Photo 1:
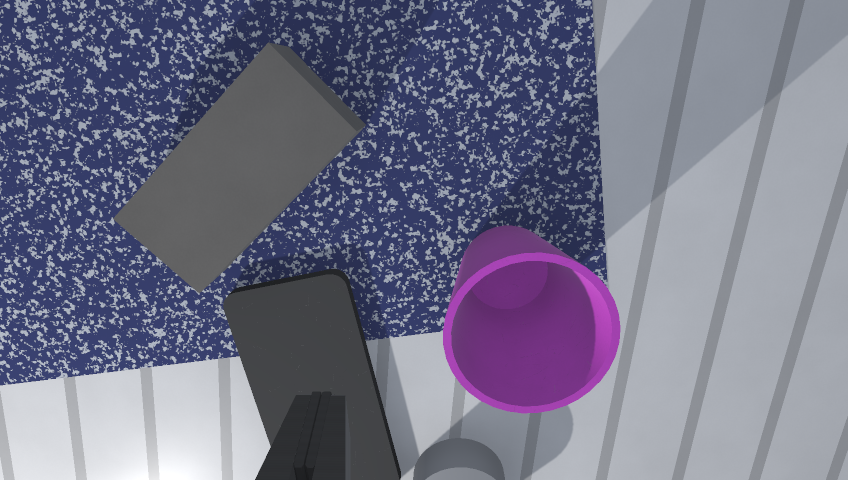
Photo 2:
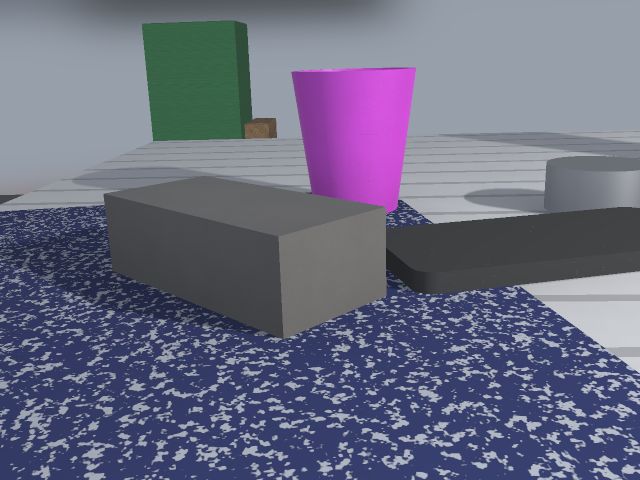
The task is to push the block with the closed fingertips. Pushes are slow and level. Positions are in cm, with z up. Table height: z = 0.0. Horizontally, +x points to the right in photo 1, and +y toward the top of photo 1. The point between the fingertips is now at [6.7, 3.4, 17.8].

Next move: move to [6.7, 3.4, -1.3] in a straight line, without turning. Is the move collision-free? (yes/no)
no
